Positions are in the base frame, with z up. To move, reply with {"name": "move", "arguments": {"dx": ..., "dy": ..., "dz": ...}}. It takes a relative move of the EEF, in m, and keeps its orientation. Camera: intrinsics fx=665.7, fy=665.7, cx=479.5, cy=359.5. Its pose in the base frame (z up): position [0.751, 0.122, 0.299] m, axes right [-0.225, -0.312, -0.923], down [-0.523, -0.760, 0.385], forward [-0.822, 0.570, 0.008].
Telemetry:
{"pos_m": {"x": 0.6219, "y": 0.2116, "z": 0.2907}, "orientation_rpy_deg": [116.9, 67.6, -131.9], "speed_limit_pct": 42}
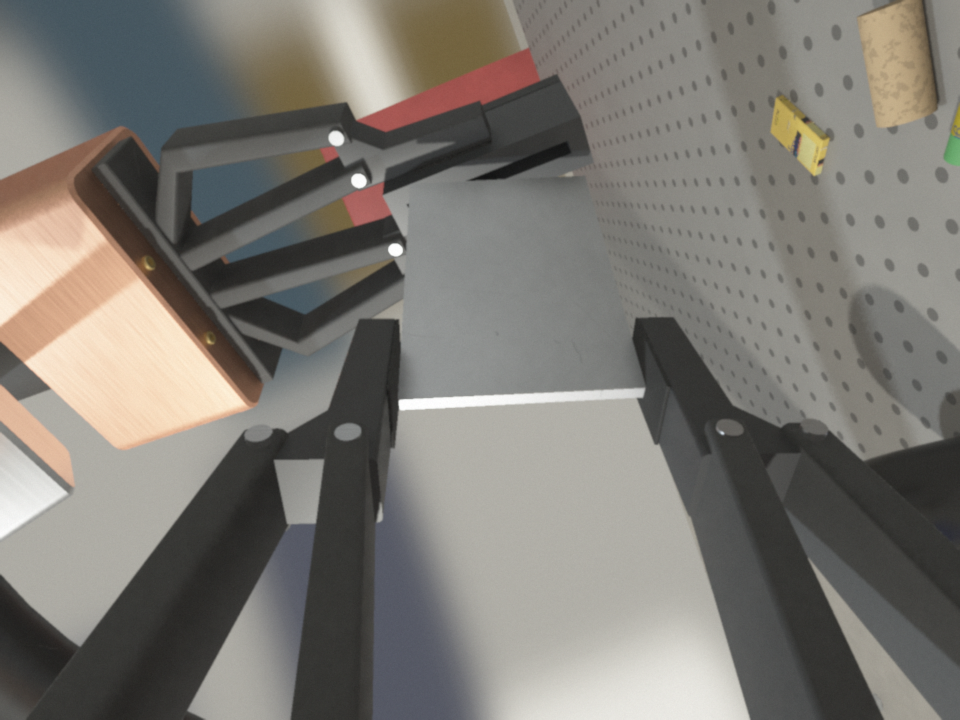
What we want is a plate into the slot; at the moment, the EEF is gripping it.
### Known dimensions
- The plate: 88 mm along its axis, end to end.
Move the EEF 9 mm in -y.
{"name": "move", "arguments": {"dx": 0.0000, "dy": -0.0090, "dz": 0.0000}}
